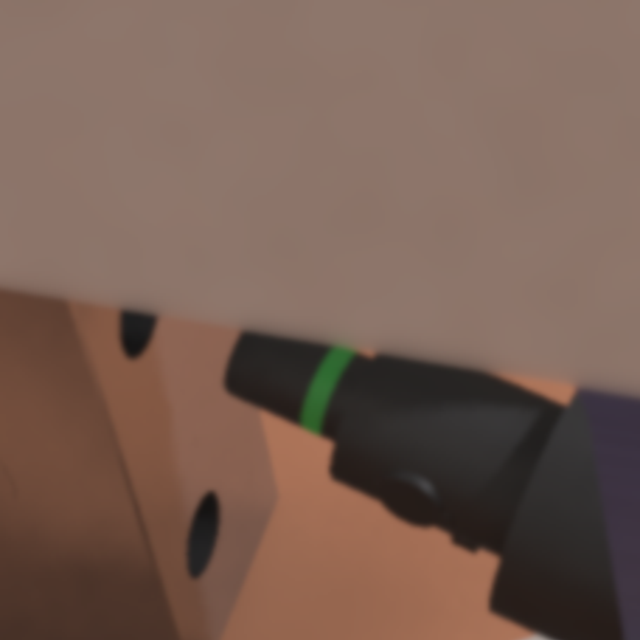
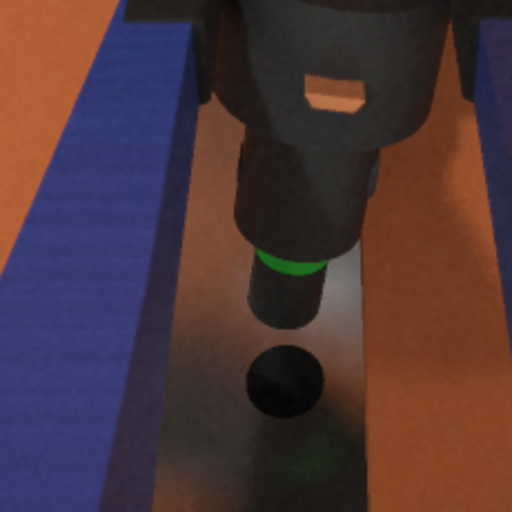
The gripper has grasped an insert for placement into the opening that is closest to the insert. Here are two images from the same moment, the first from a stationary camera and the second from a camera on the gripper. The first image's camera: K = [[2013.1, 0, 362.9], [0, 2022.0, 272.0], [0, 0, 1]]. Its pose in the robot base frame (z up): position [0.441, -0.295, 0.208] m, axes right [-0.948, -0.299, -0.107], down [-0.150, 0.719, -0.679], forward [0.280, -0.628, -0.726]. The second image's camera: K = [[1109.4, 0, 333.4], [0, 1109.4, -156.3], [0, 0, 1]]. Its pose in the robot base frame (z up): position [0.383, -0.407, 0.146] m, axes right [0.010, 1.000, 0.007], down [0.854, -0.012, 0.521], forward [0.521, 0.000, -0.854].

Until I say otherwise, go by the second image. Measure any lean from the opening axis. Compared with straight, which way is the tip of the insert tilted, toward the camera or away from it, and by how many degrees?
Toward the camera, 9.9°
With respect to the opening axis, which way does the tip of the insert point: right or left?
Left
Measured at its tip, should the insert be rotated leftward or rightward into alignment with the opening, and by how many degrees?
Rightward, 10.1°
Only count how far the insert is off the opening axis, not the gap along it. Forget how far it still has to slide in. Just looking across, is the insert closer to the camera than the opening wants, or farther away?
farther away
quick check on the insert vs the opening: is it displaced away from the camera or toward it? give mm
away from the camera, 3.7 mm
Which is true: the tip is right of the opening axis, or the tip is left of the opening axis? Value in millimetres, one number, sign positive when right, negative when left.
0.3
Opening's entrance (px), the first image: x=140, y=309
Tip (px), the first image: x=244, y=350
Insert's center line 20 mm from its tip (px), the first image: x=420, y=430
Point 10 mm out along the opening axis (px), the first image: x=231, y=325
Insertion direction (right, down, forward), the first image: [-0.95, -0.15, 0.28]
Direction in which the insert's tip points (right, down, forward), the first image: [-0.89, -0.39, 0.24]
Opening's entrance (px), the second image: x=285, y=380
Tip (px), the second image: x=283, y=303
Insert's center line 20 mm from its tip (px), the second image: x=305, y=176
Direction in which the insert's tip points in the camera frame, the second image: [-0.15, 0.92, 0.35]
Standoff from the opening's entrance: 10.9 mm
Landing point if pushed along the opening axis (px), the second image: x=286, y=354
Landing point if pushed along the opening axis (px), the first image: x=147, y=334
